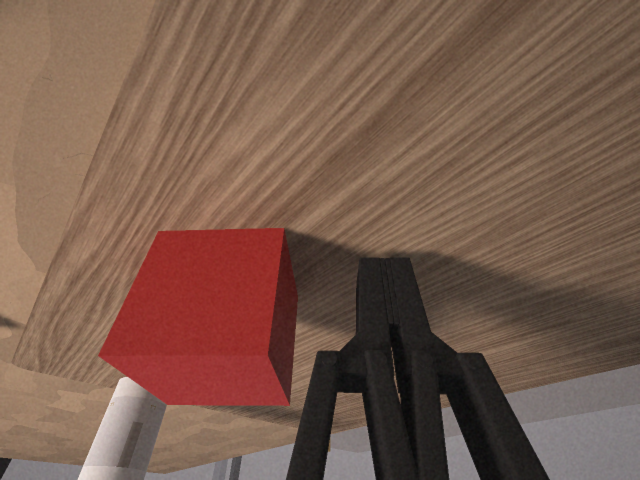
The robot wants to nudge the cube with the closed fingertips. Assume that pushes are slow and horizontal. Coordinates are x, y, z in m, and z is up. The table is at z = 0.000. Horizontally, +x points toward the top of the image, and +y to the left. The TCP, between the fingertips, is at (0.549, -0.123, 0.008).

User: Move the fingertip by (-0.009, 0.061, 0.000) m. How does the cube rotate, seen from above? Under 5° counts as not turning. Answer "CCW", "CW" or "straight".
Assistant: straight
